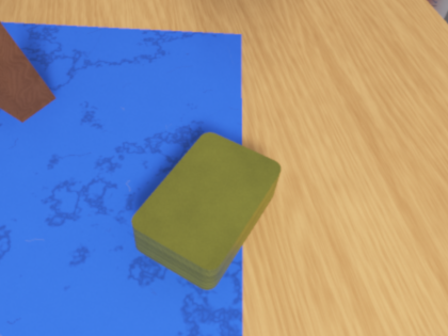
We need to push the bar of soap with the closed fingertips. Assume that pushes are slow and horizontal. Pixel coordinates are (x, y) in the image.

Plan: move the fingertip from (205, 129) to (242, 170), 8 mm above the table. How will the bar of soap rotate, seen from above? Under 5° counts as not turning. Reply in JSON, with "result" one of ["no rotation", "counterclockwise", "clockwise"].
{"result": "clockwise"}
